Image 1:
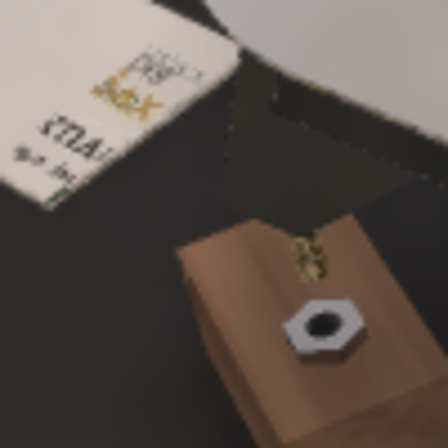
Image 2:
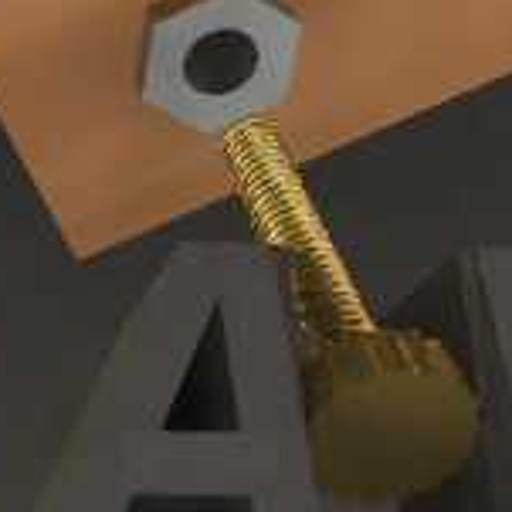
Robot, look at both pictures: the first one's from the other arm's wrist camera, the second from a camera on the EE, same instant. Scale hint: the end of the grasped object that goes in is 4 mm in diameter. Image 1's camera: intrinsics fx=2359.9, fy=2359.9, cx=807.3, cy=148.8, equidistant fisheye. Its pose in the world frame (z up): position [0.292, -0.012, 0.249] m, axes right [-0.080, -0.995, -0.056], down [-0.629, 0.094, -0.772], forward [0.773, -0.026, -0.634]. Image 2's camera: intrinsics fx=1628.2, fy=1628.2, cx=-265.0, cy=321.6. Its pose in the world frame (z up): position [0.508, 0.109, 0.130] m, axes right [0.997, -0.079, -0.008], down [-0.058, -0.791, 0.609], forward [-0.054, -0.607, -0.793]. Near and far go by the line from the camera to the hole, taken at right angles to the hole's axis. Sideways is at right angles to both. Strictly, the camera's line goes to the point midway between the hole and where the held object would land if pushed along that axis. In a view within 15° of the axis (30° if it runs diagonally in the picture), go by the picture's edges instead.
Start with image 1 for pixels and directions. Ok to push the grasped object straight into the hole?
Yes. It's lined up and straight, so push it straight in.
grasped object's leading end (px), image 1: (313, 273)
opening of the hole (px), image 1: (323, 324)
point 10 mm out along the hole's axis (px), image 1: (310, 272)
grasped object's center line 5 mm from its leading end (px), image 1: (306, 246)
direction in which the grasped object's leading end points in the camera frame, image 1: [0.06, 0.77, 0.63]
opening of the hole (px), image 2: (220, 62)
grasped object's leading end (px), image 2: (249, 141)
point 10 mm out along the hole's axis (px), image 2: (254, 133)
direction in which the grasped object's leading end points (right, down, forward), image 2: [0.01, -0.61, 0.80]
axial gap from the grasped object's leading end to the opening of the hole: 10.1 mm
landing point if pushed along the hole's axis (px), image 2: (215, 69)
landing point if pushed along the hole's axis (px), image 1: (327, 325)
